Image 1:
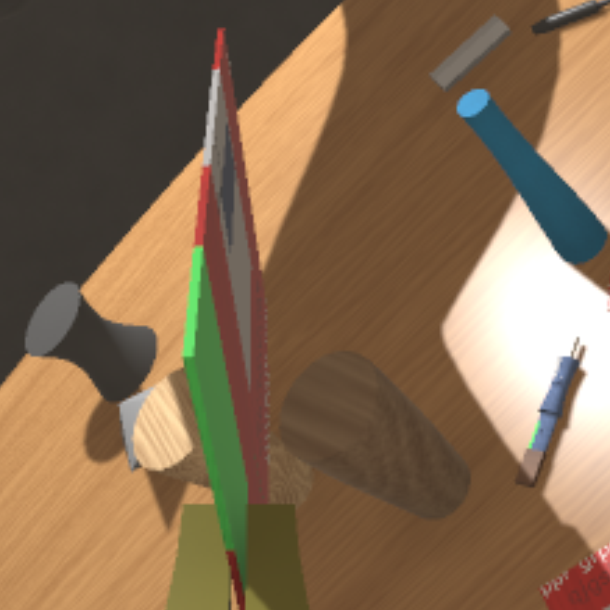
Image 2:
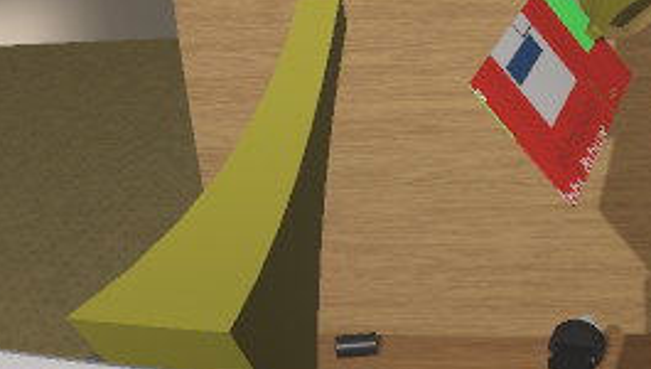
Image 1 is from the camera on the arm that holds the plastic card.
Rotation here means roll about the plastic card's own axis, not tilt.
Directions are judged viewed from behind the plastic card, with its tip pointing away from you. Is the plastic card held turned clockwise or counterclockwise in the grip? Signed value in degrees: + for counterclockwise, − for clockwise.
+8
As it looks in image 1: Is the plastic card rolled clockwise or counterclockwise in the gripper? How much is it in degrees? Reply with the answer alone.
8 deg counterclockwise
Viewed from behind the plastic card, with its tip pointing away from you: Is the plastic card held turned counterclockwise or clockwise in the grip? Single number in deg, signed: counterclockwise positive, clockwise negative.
+8
